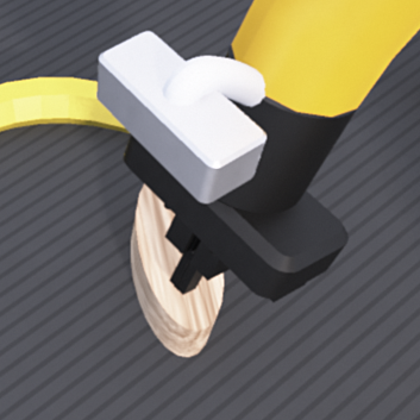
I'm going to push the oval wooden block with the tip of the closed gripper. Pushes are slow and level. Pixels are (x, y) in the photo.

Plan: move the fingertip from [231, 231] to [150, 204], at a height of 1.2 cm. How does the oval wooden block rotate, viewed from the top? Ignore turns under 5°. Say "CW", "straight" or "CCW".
CCW
